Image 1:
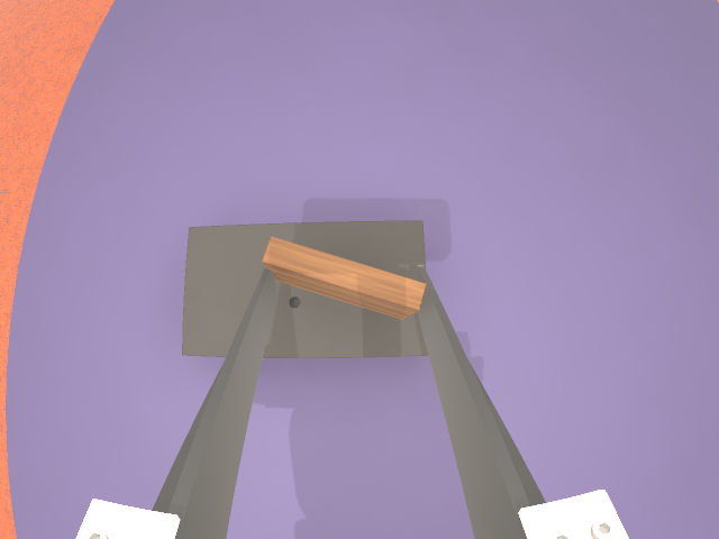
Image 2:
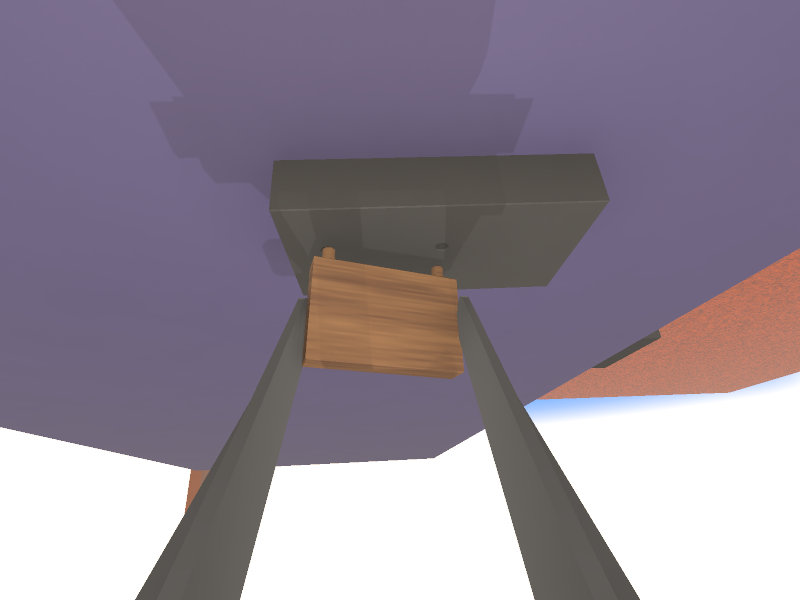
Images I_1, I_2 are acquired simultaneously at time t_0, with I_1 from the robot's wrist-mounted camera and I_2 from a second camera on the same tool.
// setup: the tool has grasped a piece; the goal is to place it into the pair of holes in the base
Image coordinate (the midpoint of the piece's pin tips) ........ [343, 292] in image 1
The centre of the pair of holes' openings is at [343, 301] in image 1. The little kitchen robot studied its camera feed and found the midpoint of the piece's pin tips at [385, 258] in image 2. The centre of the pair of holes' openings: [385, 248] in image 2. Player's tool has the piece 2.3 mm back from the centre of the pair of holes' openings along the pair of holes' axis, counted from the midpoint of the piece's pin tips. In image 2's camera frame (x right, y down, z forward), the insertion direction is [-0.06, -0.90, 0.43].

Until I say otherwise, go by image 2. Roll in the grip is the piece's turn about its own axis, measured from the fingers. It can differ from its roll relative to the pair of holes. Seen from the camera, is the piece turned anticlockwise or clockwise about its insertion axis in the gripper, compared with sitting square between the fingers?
Clockwise
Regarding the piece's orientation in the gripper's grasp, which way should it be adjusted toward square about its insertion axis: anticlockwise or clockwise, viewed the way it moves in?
Anticlockwise
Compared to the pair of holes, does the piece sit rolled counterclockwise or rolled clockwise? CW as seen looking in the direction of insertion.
Clockwise
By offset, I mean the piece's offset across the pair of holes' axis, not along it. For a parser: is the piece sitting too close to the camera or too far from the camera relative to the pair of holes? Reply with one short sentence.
It is too far from the camera.
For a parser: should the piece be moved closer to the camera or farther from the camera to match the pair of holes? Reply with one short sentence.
It should be moved closer to the camera.
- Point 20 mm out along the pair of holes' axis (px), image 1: [341, 294]
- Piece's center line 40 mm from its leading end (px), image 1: [344, 274]
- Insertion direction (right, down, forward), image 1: [0.00, 0.21, 0.98]
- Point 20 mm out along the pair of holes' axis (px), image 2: [387, 296]
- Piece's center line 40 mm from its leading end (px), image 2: [385, 359]
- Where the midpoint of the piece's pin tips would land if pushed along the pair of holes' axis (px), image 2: [385, 253]
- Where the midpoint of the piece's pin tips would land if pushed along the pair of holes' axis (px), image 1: [343, 293]
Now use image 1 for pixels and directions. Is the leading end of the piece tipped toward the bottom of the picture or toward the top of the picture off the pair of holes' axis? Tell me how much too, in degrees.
0.0°
